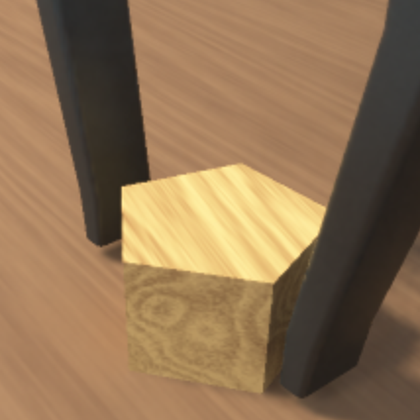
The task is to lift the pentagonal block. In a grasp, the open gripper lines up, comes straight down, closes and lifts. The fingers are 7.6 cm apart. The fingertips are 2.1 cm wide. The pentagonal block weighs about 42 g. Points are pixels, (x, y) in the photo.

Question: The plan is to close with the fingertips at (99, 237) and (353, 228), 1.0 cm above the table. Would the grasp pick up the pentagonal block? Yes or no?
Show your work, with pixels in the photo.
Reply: Way in: clear.
The fingers overlap it by 2.4 cm from their tips.
They meet a corner or a slope.
That's too steep for friction to hold.
Answer: No
